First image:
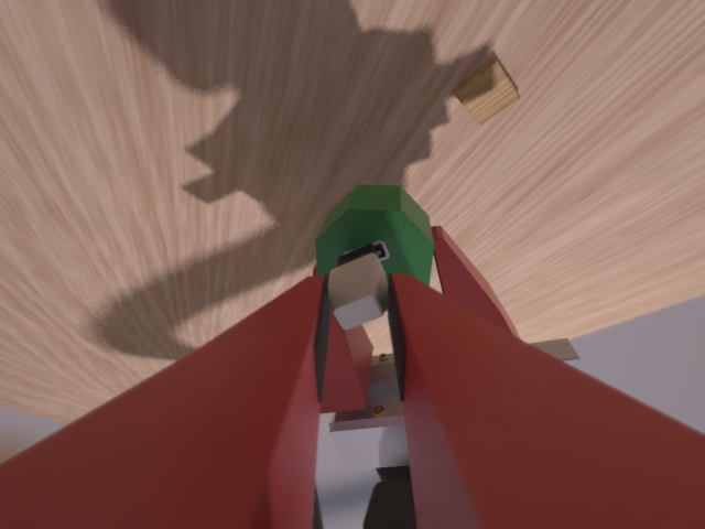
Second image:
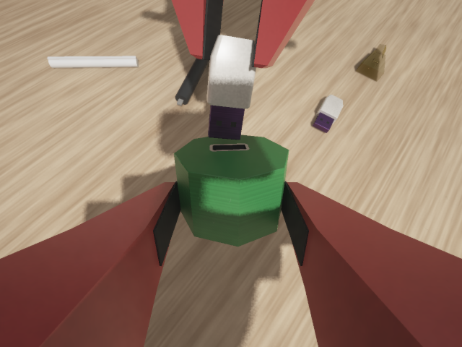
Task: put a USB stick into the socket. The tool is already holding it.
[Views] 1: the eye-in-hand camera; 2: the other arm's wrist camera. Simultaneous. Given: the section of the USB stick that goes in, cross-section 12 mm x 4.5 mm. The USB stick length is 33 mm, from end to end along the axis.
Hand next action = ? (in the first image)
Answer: Tilt the USB stick's rear end 6.0 degrees left and 4.3 degrees farther from the camera, pivoting on its tip. Turn it 2.4 degrees clockwise, as seen from its rear end. Shift the USB stick 0.29 cm right and 0.10 cm farther from the camera. Then slide it straight in.

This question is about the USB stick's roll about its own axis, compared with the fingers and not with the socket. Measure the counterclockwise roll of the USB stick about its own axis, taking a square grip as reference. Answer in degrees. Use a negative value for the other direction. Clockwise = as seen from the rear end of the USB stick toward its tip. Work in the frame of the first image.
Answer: +23.4
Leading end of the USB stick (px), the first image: (357, 255)
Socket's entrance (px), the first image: (366, 255)
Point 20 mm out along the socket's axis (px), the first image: (360, 288)
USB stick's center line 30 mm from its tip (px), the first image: (358, 307)
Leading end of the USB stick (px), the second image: (223, 137)
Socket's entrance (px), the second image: (229, 147)
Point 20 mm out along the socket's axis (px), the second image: (229, 91)
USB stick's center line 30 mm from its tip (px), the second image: (234, 47)
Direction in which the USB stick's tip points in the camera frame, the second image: [-0.13, 0.89, 0.45]
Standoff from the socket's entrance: 0.33 cm
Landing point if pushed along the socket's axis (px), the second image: (223, 145)
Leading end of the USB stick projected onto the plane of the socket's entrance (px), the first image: (358, 250)
